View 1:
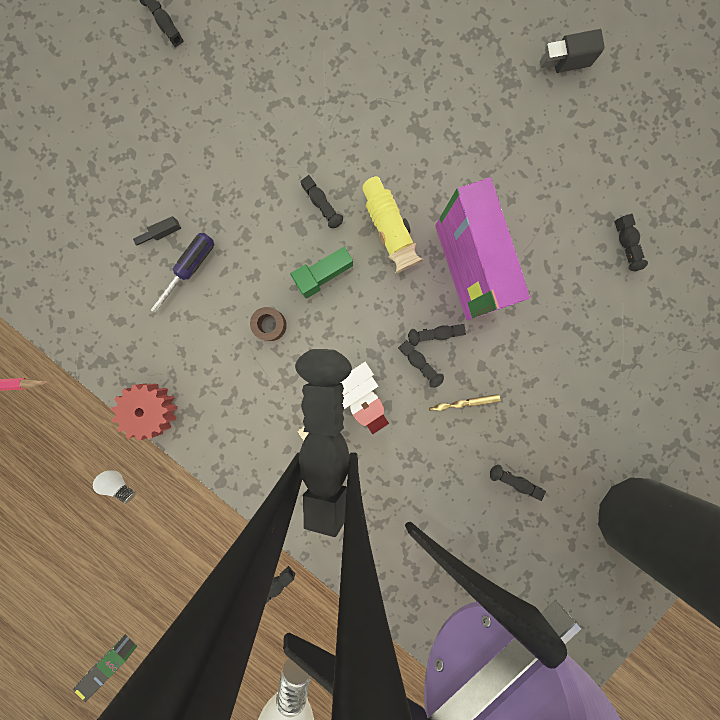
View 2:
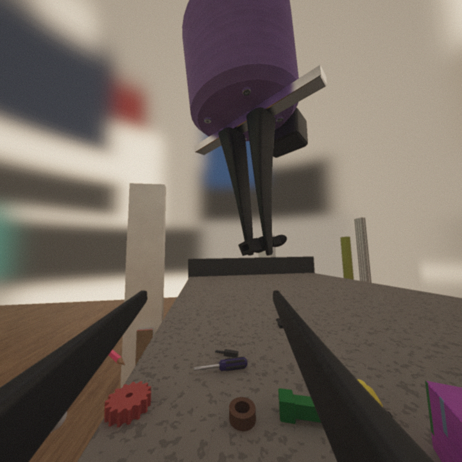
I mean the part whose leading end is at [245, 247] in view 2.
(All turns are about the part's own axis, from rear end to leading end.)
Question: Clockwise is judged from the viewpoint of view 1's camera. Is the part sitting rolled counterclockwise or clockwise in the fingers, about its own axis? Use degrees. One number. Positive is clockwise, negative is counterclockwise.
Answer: 20
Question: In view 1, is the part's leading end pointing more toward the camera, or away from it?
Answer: away
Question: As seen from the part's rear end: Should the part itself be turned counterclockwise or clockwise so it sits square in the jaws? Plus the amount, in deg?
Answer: counterclockwise, 20 degrees
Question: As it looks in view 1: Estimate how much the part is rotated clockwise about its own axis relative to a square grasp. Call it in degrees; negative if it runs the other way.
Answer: 20
